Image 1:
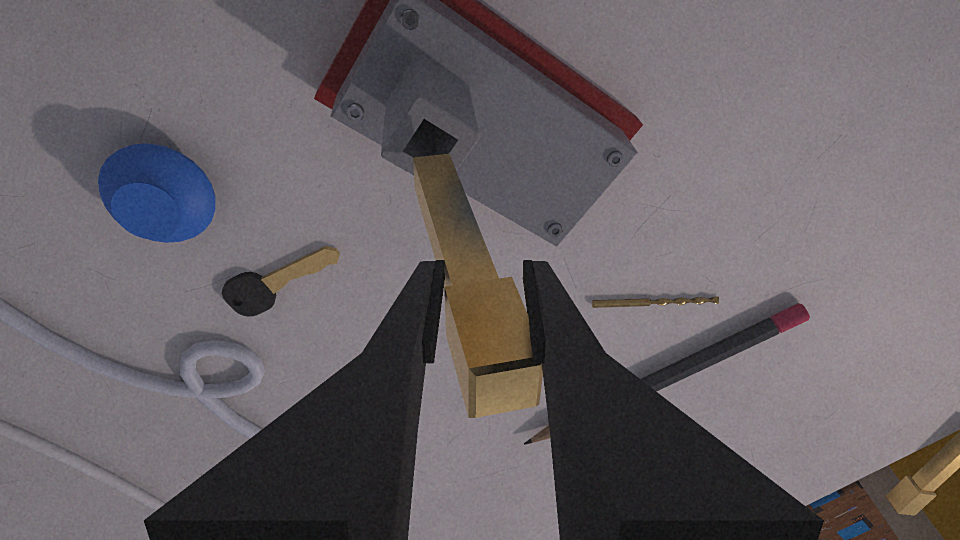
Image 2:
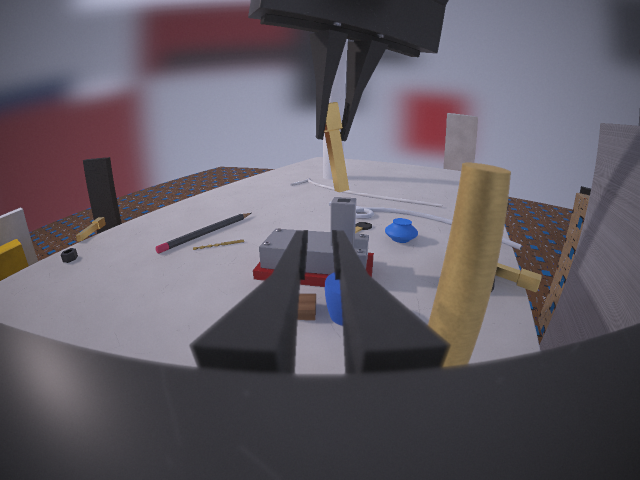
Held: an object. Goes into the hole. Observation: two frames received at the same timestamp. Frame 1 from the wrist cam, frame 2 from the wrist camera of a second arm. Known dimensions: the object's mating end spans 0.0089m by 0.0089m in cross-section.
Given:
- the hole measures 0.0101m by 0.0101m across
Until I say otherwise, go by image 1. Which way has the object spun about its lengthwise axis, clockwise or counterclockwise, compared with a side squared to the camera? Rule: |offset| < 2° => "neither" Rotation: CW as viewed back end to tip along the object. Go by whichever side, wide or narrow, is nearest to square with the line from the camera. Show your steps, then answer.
Across its tip, its midline runs from (413, 173) to (449, 169)
Square to the camera, that would run from (414, 177) to (449, 165)
So it's rolled about 14° clockwise
Final answer: clockwise
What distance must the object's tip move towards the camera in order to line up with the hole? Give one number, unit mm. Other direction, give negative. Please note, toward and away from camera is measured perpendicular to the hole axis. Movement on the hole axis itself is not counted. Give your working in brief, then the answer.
Image 1: tip at (431, 171), hole at (430, 145)
Image 2: tip at (342, 190), hole at (343, 200)
Let g be the gap along the axis, d the offset away from image 1's camera, and s the offset to the right in image 1
s ≈ 0.0 mm
In image 1 it looks 6.2 mm out along the axis: 0.39 g + 0.92 d = 6.2
In image 2 it looks 7.9 mm out along the axis: 0.96 g + 0.24 d - 0.13 s = 7.9
Solving: g = 7.3 mm, d = 3.6 mm
Final answer: 3.6
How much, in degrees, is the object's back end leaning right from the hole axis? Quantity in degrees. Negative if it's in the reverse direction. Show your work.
Tip at (431, 171)
50 mm back along its center line: (479, 310)
If it were straight, that would be at (438, 294)
The difference has a component of 40.5 px right
At about 5.52 px/mm, that's 40.5 / 5.52 = 7.3 mm
Its back end leans asin(7.3 / 50) = 8° that way, so its tip points left
Final answer: 8
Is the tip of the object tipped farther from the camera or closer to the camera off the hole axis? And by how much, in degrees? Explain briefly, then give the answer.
Tip at (431, 171)
50 mm back along its center line: (479, 310)
If it were straight, that would be at (438, 294)
The difference has a component of 20.8 px farther from the camera
At about 4.39 px/mm, that's 20.8 / 4.39 = 4.7 mm
Its back end leans asin(4.7 / 50) = 5° that way, so its tip points closer to the camera
Final answer: 5° closer
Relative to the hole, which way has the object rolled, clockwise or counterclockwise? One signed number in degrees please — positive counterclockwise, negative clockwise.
35
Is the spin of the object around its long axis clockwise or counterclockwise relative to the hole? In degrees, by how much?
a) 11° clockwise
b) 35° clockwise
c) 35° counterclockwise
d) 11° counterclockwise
c
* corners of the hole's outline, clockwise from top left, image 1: (423, 118), (458, 139), (436, 171), (402, 151)
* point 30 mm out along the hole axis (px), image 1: (433, 203)
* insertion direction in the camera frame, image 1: [-0.09, -0.58, 0.81]
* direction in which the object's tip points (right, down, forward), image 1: [-0.24, -0.64, 0.73]
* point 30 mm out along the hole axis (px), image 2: (344, 163)
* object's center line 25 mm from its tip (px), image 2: (336, 159)
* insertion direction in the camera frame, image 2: [0.00, 0.92, 0.39]
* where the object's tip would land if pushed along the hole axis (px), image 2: (341, 199)
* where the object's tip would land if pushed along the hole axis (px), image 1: (431, 159)
